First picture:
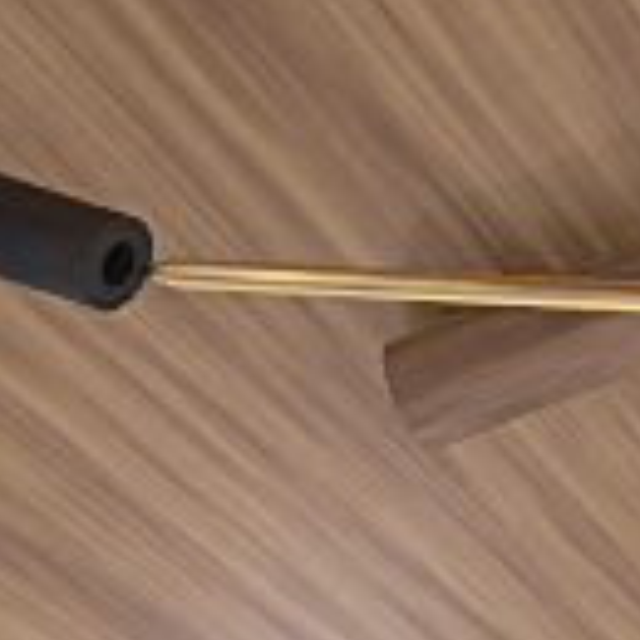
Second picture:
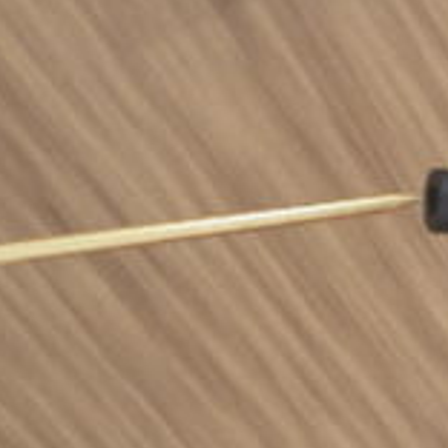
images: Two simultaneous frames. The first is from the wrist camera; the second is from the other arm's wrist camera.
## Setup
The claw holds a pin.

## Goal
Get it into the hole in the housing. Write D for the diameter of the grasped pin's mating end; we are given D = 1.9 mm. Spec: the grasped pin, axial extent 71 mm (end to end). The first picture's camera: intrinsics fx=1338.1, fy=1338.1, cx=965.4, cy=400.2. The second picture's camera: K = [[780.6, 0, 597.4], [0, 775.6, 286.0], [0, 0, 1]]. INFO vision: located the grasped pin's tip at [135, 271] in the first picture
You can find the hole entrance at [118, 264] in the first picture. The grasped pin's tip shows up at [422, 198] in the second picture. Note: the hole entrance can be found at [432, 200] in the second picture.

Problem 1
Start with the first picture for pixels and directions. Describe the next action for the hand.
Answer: Swing the pin's rear end 15° down in the image and 3° away from the camera, pivoting on its tip. Then push it straight in.

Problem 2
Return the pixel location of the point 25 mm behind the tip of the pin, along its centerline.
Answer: [527, 291]

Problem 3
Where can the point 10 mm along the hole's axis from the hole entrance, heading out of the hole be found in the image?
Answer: [269, 313]

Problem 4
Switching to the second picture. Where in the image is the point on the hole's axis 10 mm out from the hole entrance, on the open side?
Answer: [322, 192]

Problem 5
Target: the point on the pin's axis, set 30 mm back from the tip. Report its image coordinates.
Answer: [56, 246]

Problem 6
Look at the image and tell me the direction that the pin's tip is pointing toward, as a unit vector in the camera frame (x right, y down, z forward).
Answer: [0.93, -0.17, 0.32]

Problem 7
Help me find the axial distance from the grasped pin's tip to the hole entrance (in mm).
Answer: 1.0 mm

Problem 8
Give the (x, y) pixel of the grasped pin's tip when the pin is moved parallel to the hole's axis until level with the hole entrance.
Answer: [432, 198]

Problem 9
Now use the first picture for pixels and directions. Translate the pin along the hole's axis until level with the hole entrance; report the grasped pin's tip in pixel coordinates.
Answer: [119, 266]

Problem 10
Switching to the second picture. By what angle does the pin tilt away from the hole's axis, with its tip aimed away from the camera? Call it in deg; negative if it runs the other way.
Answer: -9

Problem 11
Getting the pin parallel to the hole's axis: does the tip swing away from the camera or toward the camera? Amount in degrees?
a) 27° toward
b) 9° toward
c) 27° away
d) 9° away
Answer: d
